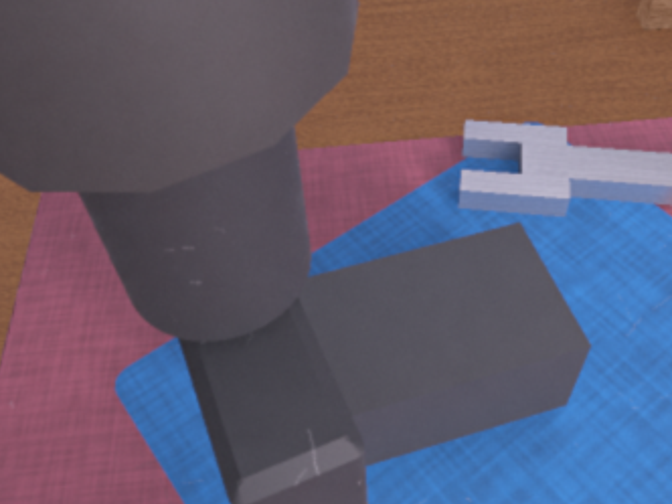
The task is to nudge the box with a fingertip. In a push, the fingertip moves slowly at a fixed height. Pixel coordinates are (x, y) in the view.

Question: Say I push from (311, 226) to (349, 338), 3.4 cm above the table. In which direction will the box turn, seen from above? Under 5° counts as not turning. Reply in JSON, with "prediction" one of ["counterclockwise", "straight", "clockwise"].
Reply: {"prediction": "counterclockwise"}
